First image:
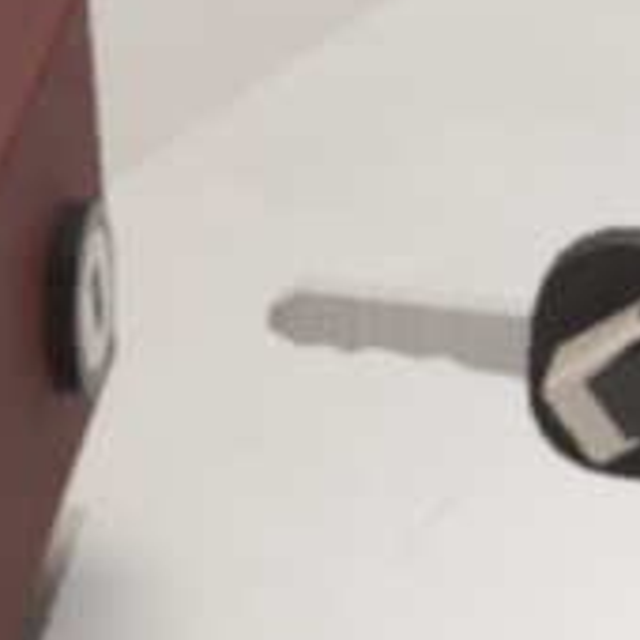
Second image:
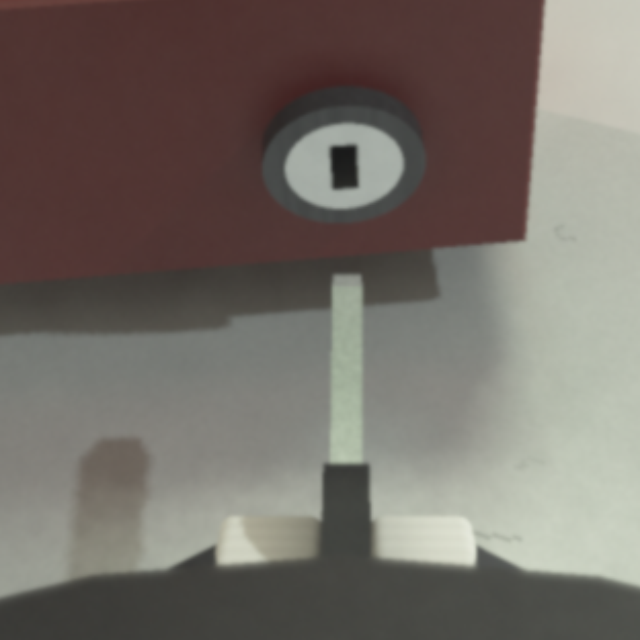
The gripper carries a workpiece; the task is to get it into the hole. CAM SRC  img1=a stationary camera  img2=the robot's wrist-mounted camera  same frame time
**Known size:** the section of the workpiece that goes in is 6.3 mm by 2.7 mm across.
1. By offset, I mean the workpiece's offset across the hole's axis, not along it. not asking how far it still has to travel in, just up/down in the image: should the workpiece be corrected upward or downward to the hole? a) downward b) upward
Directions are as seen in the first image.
b
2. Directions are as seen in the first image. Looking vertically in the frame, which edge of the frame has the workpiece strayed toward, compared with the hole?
The bottom edge
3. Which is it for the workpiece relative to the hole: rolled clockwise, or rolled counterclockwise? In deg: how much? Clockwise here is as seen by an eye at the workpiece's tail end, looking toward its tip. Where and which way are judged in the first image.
clockwise, 2°
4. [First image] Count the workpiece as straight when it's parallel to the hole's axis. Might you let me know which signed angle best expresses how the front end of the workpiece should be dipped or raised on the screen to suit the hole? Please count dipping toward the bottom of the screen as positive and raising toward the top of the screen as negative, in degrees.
+5°
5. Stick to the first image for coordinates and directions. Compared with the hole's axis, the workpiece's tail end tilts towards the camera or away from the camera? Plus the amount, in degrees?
towards, 2°
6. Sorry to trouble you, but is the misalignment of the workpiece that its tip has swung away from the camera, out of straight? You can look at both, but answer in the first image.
Yes
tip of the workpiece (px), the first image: (269, 311)
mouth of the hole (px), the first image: (96, 298)
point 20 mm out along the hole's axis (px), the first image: (324, 305)
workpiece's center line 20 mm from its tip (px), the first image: (498, 338)
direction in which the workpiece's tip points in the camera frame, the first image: [-0.97, -0.13, 0.22]
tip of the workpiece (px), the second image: (347, 280)
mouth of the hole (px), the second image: (344, 167)
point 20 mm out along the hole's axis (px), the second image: (359, 316)
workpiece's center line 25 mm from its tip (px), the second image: (346, 518)
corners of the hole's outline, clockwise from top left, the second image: (328, 145), (357, 143), (359, 188), (331, 190)
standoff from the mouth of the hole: 0.0154 m
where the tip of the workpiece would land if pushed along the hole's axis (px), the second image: (336, 169)
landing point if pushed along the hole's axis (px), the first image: (95, 305)
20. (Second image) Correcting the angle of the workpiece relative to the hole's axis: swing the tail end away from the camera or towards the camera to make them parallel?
towards
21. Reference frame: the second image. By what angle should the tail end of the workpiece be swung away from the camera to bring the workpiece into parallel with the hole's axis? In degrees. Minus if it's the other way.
-3
